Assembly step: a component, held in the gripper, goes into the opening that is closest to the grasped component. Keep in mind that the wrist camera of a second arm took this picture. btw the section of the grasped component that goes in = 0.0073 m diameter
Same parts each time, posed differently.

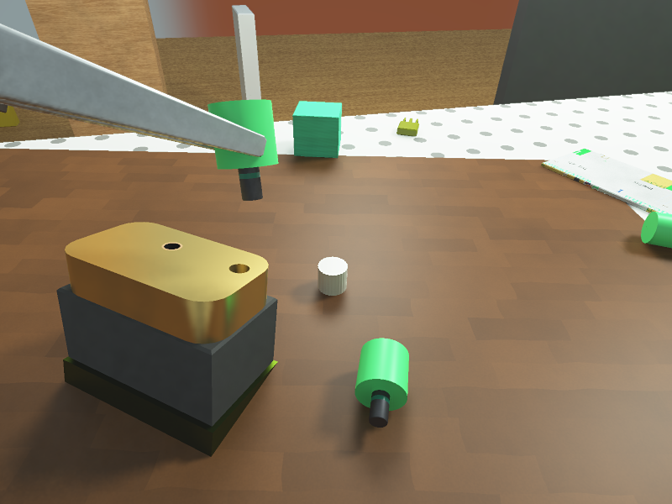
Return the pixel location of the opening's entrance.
(239, 268)

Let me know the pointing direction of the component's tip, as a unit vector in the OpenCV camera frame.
[0.08, 0.96, 0.28]

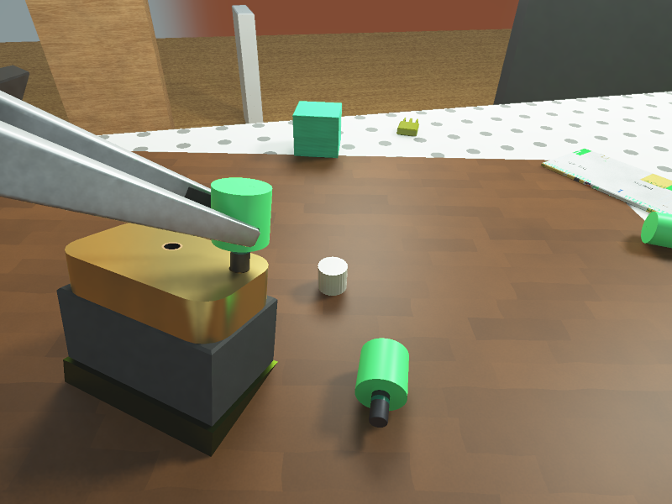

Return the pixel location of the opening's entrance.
(239, 268)

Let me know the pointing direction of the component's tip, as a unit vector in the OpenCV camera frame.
[-0.12, 0.90, 0.41]

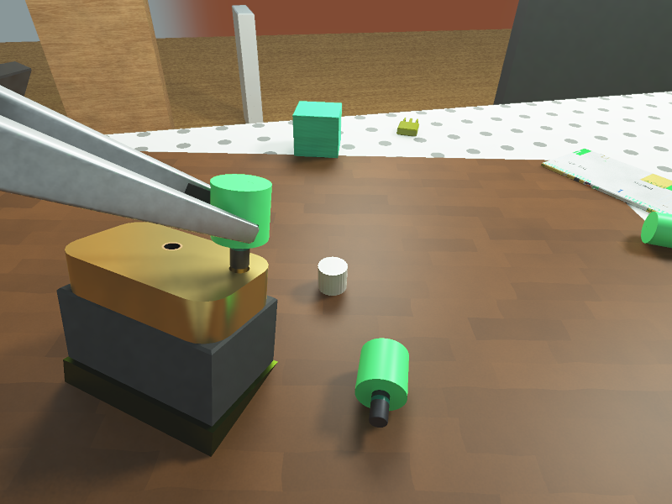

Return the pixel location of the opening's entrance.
(239, 268)

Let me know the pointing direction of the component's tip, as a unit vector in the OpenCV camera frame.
[-0.12, 0.90, 0.41]
